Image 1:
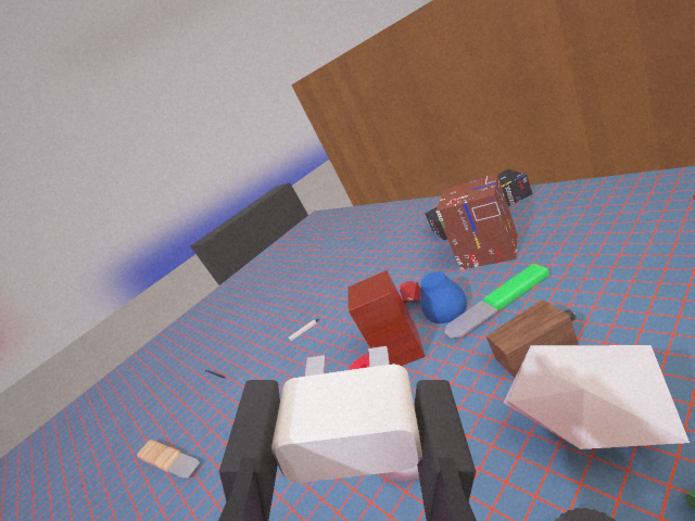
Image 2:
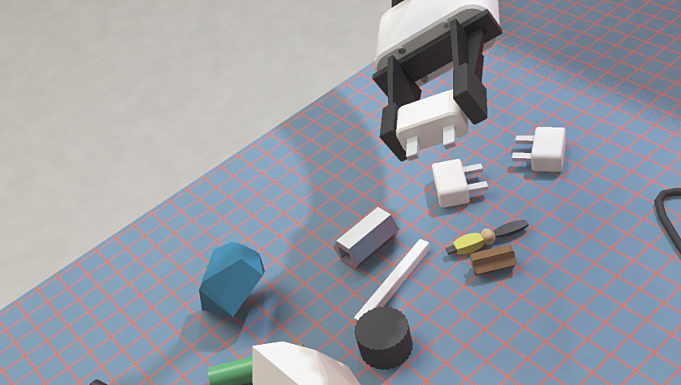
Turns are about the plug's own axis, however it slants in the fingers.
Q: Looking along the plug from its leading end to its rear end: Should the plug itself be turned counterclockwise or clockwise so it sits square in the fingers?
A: counterclockwise
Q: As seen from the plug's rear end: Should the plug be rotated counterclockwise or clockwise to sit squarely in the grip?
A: clockwise
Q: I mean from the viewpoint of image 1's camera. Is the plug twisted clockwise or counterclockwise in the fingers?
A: counterclockwise
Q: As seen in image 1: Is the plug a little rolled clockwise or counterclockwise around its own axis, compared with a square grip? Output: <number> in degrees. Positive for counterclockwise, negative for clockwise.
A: 11
